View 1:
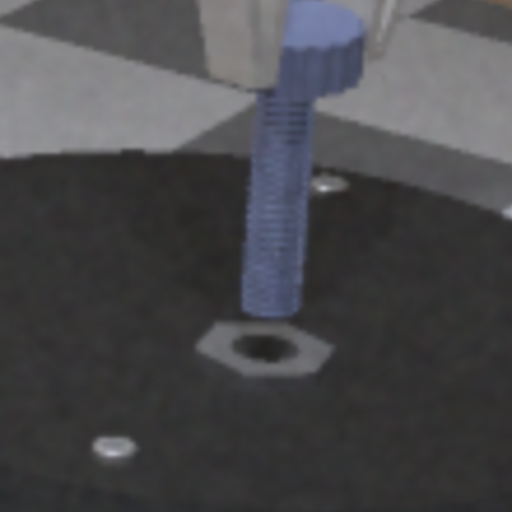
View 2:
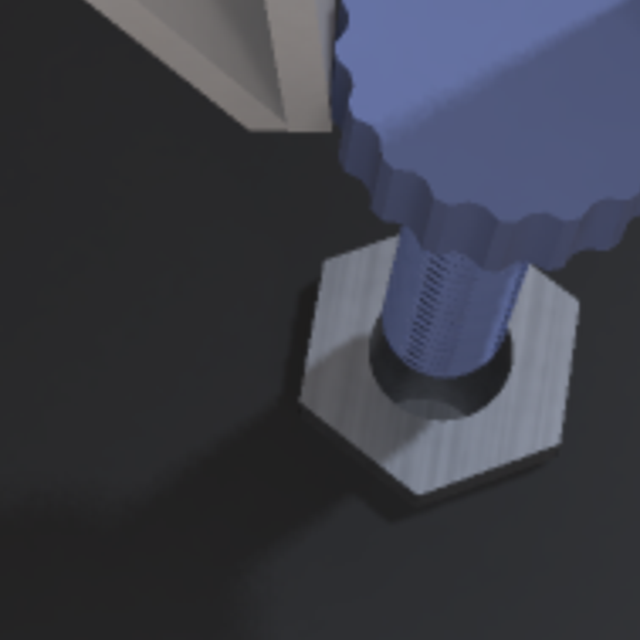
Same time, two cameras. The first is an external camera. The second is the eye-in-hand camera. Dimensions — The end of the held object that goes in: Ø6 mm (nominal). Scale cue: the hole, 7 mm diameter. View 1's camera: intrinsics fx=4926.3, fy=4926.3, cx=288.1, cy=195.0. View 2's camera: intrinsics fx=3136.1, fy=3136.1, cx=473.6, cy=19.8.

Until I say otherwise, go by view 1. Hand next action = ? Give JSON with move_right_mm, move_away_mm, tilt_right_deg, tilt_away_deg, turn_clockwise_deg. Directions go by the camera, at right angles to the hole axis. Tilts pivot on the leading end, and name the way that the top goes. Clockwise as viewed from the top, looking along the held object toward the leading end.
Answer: {"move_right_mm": -0.1, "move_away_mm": -0.1, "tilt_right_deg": 1, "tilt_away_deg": 2, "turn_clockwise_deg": 0}
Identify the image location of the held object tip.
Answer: (270, 307)
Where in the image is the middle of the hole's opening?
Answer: (264, 348)
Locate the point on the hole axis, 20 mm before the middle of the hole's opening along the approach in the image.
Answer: (284, 161)
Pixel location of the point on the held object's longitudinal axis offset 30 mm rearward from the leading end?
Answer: (291, 26)
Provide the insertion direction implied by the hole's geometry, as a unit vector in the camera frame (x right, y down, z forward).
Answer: [-0.10, 0.93, 0.36]
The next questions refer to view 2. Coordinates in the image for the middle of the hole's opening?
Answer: (441, 351)
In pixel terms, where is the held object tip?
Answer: (443, 320)
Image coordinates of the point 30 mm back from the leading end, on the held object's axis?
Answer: (522, 53)
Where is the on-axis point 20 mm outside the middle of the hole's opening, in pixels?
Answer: (468, 194)
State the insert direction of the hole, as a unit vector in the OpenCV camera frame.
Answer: [-0.07, 0.43, 0.90]
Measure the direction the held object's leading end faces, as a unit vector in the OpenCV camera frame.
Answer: [-0.11, 0.43, 0.90]
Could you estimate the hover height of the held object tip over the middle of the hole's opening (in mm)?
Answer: 4.4 mm
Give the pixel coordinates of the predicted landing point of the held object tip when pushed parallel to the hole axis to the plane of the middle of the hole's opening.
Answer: (438, 351)
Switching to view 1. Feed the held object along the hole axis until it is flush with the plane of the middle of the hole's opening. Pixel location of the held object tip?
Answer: (265, 347)
